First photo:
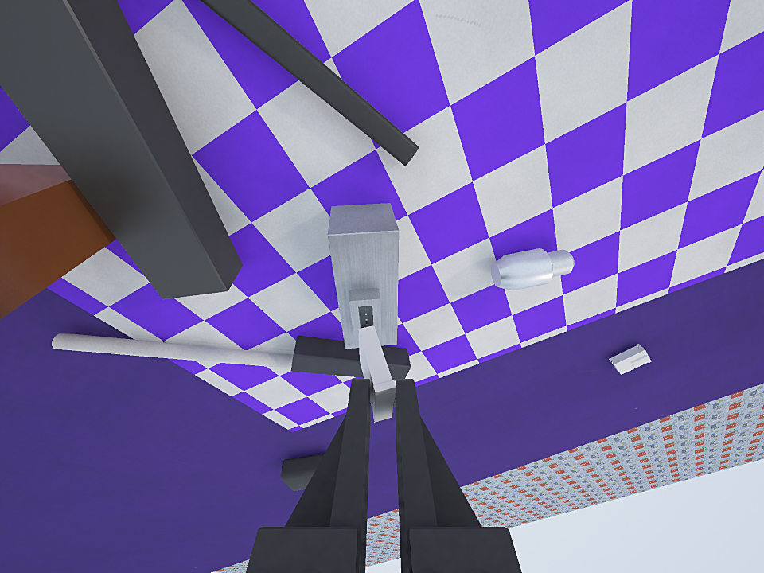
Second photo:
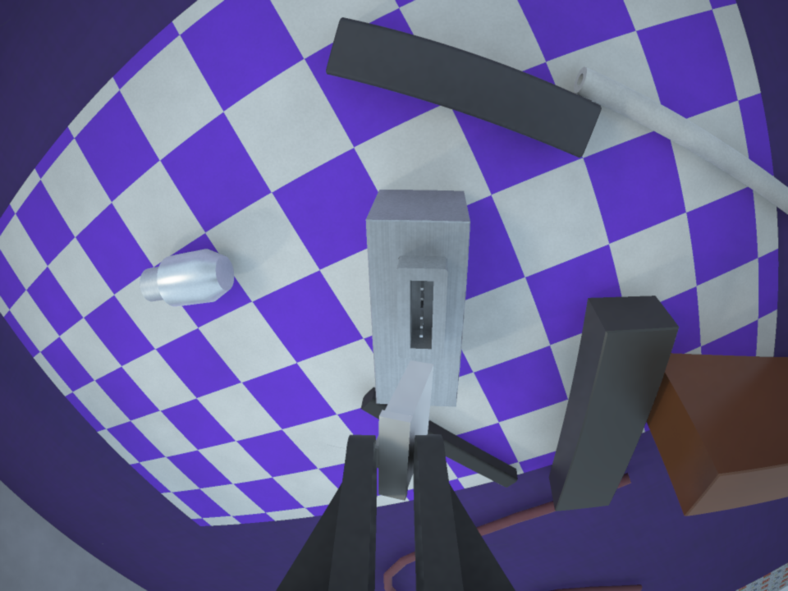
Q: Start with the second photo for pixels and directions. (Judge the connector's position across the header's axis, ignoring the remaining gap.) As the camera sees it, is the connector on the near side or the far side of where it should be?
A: the far side
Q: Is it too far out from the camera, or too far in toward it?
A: Too far out from the camera, 10.4 mm.
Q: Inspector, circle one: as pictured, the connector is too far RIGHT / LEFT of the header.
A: Right
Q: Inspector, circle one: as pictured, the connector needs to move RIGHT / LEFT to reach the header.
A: Left
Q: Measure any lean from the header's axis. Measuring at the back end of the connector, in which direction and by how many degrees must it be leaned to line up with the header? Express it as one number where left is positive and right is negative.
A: -11°
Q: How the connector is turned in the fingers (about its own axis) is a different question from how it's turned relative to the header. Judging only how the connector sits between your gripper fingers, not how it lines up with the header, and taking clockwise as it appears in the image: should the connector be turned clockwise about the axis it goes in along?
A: No
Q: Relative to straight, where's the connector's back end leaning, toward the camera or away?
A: It's leaning toward the camera.
